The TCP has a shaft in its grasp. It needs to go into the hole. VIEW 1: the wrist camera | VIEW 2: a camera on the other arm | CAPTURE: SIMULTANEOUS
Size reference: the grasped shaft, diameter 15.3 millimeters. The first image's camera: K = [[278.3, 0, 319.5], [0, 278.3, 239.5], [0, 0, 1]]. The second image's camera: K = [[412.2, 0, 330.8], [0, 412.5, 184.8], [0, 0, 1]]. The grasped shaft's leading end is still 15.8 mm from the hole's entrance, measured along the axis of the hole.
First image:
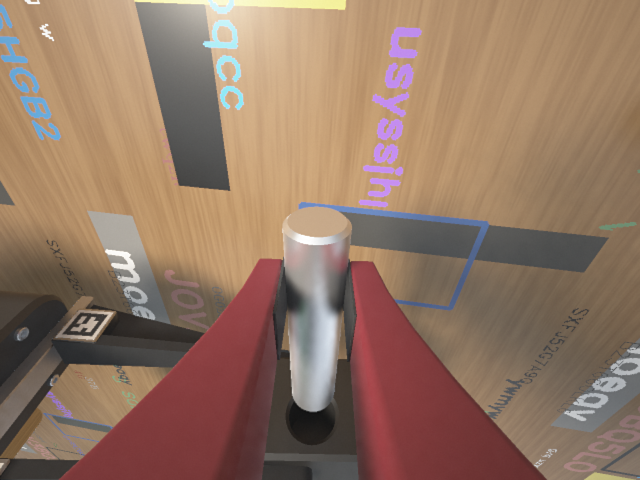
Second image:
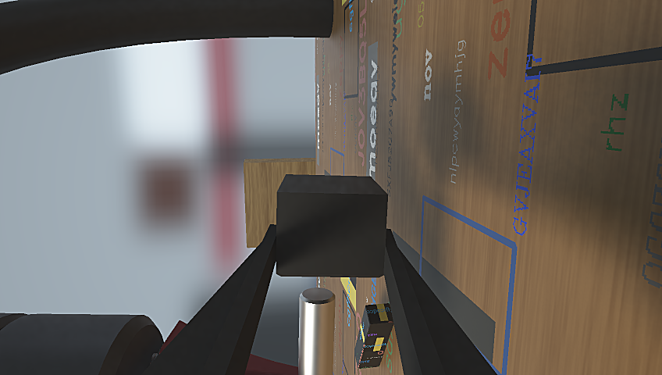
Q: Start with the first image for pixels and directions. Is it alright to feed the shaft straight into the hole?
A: Yes. It's lined up and straight, so push it straight in.
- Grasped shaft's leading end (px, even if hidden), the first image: (313, 390)
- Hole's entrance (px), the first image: (312, 413)
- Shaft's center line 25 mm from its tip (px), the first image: (314, 349)
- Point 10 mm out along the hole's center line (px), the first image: (312, 401)
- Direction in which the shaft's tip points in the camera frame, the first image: [-0.03, 0.82, 0.57]
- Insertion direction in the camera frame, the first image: [-0.03, 0.82, 0.56]
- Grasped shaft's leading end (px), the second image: (317, 293)
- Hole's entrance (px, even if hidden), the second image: (316, 258)
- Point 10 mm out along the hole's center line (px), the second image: (315, 281)
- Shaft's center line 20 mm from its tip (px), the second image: (316, 337)
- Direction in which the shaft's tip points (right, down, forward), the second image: [0.03, -0.99, -0.16]
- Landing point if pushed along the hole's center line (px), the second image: (318, 258)
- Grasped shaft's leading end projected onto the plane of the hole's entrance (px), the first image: (312, 411)
